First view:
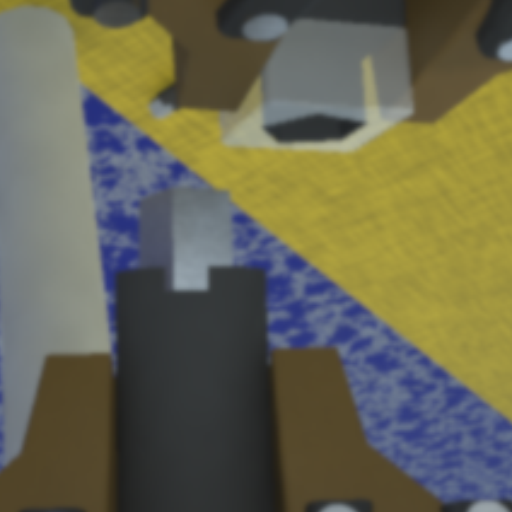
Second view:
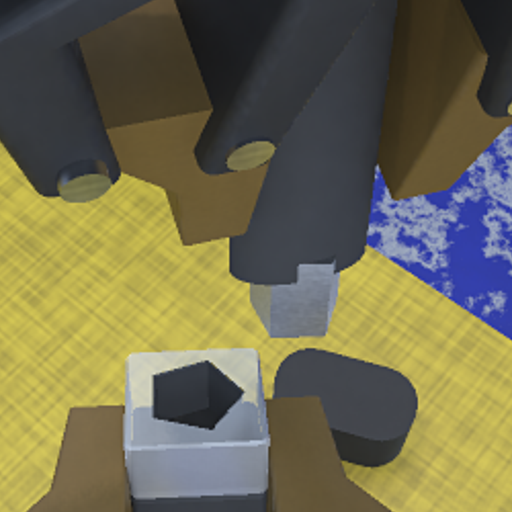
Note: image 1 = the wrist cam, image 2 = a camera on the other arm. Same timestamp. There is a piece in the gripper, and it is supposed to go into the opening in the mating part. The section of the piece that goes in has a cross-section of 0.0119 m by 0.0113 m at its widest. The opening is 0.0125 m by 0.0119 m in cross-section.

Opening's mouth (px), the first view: (313, 129)
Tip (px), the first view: (188, 197)
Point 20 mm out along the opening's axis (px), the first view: (321, 291)
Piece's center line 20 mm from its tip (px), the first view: (192, 358)
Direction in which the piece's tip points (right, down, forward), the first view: [-0.02, -0.98, 0.20]
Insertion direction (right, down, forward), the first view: [-0.03, -0.98, 0.20]
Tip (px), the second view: (294, 313)
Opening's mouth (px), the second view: (194, 394)
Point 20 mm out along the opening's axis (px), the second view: (189, 278)
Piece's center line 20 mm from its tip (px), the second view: (302, 188)
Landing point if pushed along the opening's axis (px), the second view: (292, 352)
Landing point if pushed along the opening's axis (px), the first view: (187, 140)
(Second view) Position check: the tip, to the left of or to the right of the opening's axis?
Right
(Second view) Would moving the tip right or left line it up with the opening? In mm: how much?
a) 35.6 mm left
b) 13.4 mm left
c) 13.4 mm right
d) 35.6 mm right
b
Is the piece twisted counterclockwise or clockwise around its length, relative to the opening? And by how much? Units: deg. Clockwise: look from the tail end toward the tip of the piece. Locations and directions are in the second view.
16° counterclockwise
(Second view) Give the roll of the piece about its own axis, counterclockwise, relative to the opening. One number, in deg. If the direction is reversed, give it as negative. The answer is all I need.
16
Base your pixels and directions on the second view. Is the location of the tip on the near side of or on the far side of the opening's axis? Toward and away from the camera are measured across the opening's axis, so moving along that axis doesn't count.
Far side
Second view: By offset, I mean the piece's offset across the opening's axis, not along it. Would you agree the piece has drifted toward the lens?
No
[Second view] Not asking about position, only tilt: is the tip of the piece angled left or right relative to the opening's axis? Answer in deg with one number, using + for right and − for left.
0
